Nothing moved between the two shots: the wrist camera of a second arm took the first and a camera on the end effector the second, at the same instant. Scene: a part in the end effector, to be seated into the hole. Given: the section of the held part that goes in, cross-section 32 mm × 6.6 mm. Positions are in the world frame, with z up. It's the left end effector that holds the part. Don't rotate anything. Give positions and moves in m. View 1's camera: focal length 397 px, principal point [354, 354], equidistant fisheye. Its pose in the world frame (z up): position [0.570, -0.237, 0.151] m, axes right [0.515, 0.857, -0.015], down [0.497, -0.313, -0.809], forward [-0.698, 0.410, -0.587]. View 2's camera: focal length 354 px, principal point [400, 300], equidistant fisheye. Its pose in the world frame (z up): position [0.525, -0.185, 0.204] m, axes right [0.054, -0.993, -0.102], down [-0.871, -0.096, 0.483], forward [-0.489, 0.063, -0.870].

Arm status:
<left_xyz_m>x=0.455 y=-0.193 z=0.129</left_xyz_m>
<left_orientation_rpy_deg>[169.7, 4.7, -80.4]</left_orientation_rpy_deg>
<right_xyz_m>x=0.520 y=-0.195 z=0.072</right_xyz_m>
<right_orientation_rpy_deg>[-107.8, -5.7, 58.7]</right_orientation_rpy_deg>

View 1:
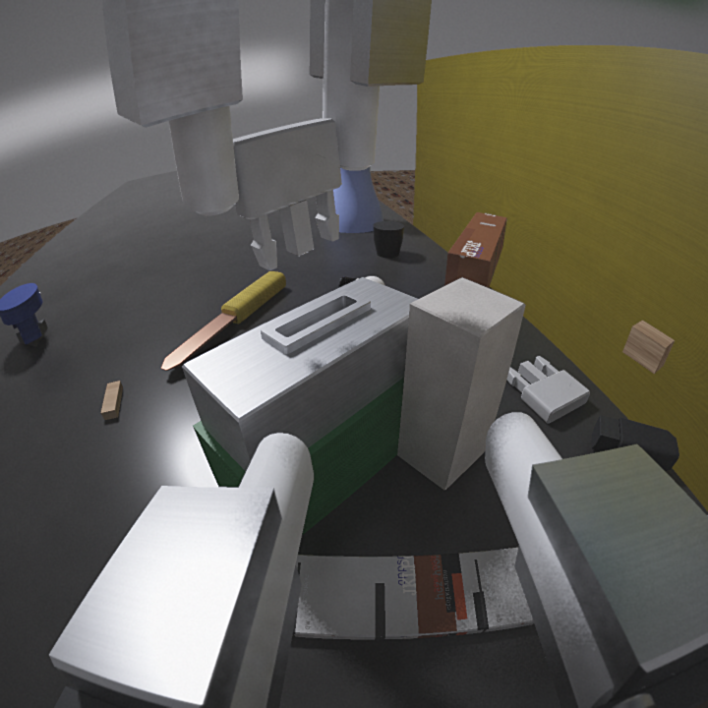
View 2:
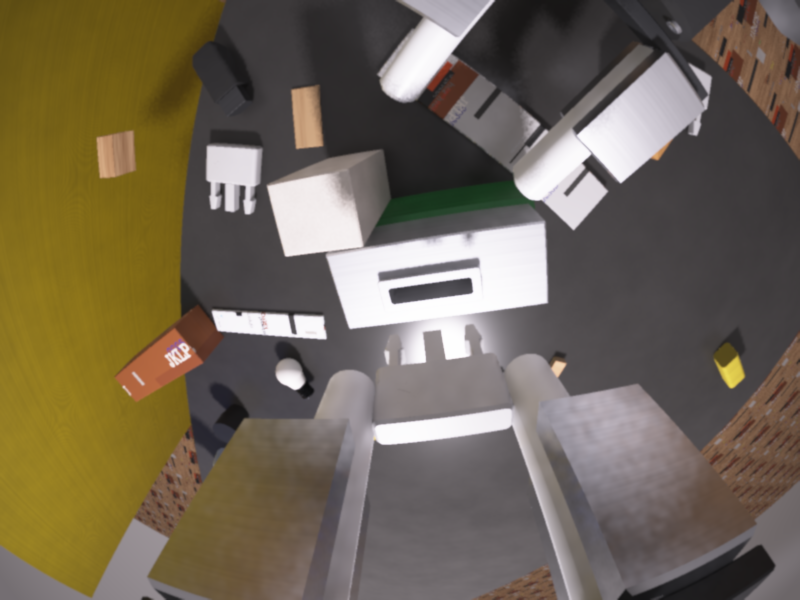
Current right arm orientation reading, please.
[-107.8, -5.7, 58.7]
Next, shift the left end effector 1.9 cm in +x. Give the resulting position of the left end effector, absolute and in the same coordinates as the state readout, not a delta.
x=0.474 y=-0.193 z=0.129
